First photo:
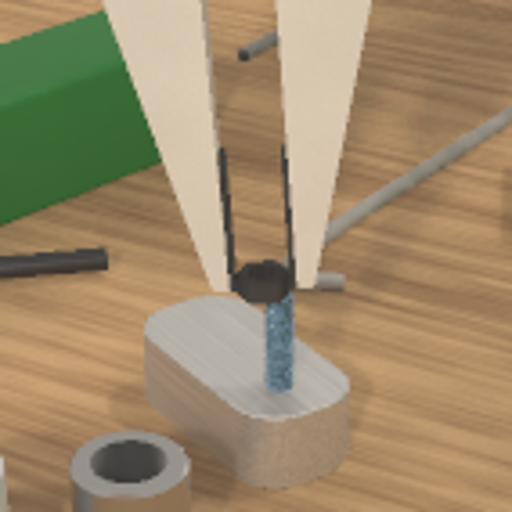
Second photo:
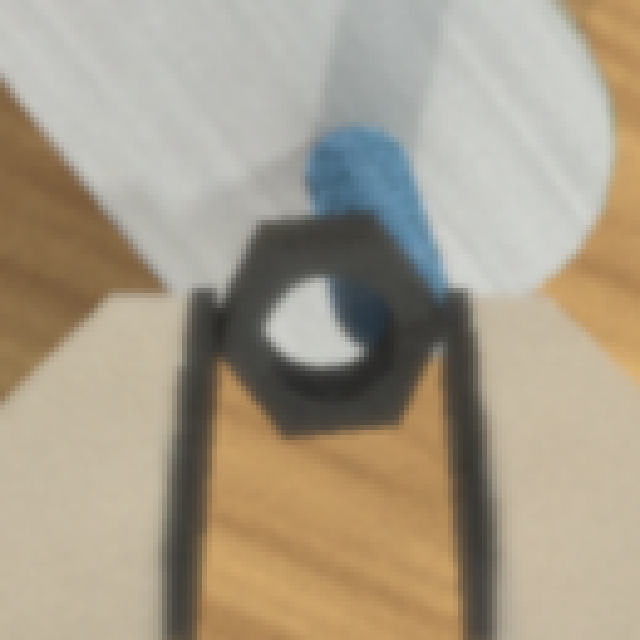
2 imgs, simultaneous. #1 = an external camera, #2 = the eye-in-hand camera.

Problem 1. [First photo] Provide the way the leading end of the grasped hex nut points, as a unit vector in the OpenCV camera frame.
[0.02, 0.82, 0.57]
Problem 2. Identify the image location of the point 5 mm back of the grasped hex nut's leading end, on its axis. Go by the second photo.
(332, 339)
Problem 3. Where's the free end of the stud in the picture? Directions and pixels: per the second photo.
(392, 302)
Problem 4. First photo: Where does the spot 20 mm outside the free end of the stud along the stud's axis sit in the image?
(280, 205)
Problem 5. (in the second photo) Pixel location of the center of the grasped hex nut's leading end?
(324, 304)
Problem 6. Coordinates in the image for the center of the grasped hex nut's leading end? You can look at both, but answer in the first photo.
(263, 294)
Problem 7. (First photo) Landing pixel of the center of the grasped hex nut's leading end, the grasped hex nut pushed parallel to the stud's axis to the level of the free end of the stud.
(263, 294)
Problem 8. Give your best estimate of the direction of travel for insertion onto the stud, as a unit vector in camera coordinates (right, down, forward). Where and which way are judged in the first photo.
[0.02, 0.82, 0.57]
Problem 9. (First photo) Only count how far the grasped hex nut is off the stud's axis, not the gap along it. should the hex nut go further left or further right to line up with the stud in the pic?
further right
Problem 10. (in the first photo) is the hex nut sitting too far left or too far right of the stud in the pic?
too far left
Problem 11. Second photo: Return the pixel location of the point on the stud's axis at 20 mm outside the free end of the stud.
(432, 456)
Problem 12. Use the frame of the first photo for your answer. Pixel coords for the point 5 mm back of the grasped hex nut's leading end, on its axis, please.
(263, 272)
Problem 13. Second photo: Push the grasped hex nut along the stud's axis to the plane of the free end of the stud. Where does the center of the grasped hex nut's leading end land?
(324, 303)
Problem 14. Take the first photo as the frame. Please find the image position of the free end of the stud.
(279, 295)
